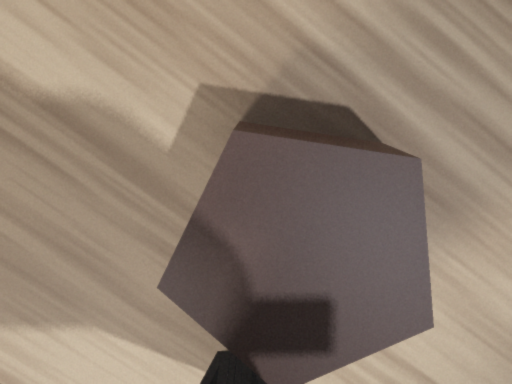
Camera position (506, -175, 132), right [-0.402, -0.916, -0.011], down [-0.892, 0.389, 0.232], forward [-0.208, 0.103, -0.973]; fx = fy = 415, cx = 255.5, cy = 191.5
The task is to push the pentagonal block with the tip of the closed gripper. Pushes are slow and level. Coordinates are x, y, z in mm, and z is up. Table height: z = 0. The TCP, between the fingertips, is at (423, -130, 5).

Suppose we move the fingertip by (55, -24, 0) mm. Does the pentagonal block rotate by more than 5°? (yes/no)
yes

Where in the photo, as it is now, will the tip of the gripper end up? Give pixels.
(236, 205)

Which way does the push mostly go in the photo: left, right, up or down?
up

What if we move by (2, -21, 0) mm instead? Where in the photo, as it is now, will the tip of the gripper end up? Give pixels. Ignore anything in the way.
(290, 344)

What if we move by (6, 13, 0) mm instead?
(198, 368)

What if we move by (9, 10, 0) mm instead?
(200, 359)
